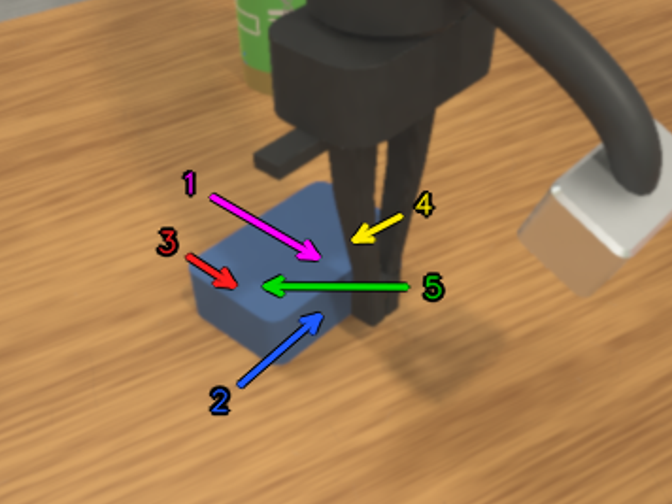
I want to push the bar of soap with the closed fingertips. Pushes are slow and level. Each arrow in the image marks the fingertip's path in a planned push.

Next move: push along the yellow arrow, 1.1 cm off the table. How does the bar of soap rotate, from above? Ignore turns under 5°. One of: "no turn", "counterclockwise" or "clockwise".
no turn
